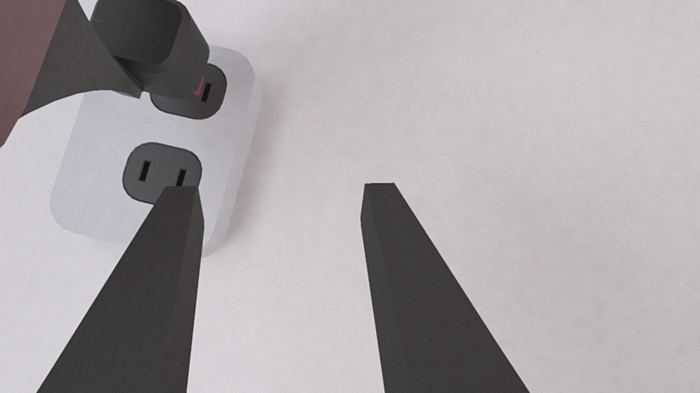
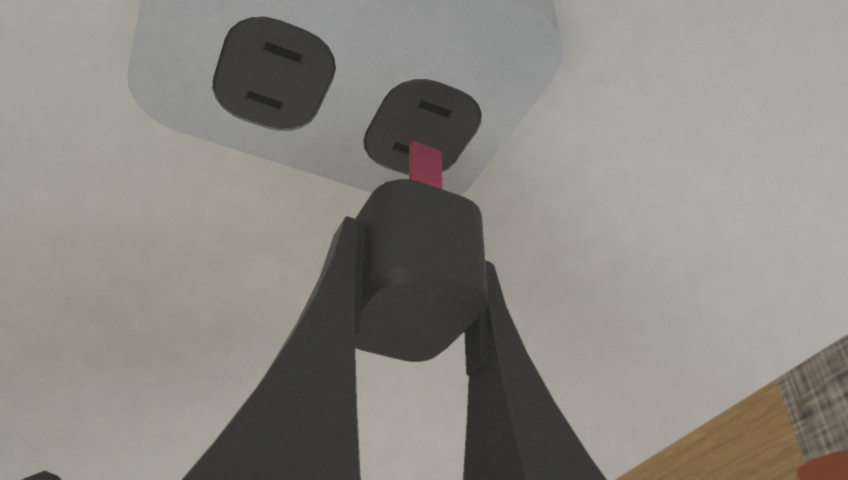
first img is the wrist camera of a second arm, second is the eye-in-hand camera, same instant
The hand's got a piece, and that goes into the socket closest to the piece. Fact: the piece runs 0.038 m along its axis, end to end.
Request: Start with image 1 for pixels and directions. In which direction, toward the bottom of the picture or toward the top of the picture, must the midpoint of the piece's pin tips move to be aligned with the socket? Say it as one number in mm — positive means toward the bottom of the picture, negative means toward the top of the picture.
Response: -1.9
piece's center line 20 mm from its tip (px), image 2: [410, 244]
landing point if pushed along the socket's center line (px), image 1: [190, 93]
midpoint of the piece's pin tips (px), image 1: [181, 82]
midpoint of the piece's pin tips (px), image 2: [411, 167]
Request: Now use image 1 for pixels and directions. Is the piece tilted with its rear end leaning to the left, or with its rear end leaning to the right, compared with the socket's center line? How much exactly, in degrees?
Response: 0 degrees
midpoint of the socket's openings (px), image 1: [188, 87]
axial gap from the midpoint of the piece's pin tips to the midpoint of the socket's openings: 10.2 mm
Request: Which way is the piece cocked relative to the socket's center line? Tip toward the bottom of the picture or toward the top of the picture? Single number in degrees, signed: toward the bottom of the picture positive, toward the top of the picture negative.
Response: 0
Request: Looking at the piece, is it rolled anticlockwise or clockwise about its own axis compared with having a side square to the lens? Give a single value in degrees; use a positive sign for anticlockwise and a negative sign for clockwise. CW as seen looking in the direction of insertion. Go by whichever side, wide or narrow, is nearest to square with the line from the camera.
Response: +35
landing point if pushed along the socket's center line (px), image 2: [411, 133]
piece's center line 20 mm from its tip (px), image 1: [159, 55]
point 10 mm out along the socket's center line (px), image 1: [178, 76]
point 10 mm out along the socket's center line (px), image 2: [421, 165]
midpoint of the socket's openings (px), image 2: [421, 131]
